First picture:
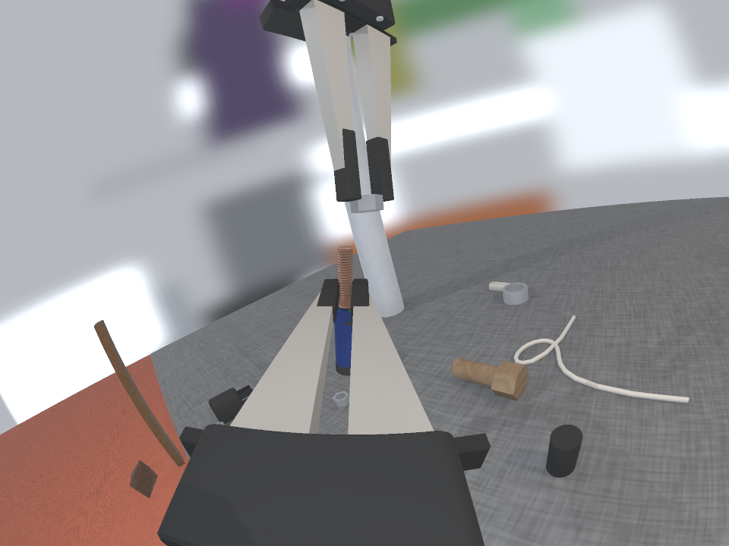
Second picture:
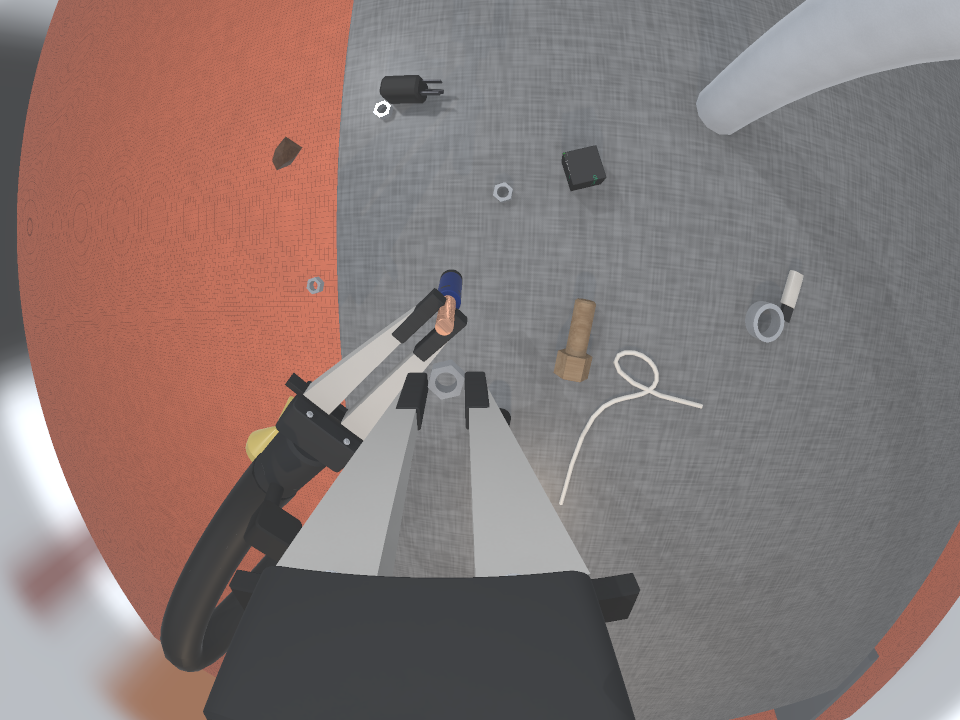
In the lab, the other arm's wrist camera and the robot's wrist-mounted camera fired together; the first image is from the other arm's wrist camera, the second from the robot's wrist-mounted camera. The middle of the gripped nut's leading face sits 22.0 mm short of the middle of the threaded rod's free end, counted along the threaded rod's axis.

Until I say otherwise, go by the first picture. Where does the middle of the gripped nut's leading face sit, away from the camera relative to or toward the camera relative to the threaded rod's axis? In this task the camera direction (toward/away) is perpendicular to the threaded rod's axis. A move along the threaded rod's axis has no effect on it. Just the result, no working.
toward

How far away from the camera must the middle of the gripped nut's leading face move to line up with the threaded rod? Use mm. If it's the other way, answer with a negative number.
10.5

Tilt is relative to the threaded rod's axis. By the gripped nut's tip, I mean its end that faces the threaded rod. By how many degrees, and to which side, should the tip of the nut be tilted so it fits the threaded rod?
5° to the left

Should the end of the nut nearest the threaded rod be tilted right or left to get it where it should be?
left

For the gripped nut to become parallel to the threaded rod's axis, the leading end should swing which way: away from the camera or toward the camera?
away

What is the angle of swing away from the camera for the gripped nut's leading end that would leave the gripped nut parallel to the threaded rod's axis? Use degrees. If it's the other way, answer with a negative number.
7

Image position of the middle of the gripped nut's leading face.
(367, 211)

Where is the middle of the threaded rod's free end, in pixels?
(345, 247)

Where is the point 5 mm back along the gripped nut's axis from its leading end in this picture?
(366, 202)

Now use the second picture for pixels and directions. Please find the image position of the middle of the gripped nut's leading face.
(446, 376)

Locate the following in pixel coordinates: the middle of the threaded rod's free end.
(444, 327)

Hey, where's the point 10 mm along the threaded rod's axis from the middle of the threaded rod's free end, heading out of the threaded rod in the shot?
(443, 335)

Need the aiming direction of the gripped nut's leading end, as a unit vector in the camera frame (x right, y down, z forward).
[-0.04, -0.34, 0.94]

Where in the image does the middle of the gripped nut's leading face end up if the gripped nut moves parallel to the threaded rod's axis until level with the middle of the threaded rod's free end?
(448, 355)

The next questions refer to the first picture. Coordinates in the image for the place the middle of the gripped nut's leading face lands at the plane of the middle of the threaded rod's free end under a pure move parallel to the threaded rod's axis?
(367, 249)
